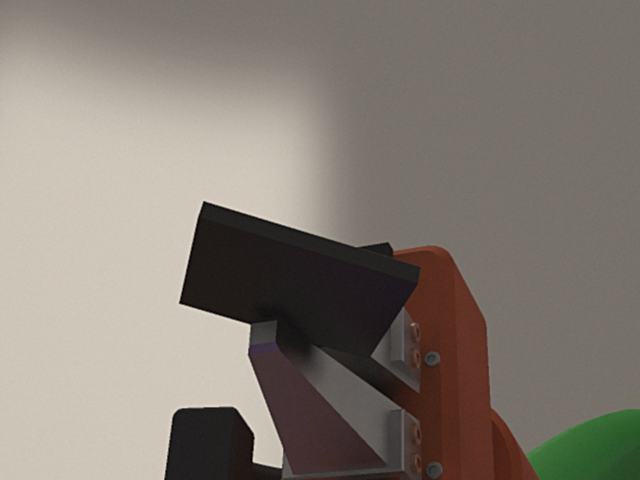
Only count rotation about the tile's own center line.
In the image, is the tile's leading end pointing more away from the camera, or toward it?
toward
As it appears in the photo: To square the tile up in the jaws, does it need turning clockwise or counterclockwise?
counterclockwise
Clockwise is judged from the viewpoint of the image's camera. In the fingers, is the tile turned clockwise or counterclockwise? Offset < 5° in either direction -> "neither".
clockwise
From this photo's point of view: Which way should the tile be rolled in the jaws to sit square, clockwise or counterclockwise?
counterclockwise
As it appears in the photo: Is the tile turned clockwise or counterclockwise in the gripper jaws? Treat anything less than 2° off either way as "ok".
clockwise
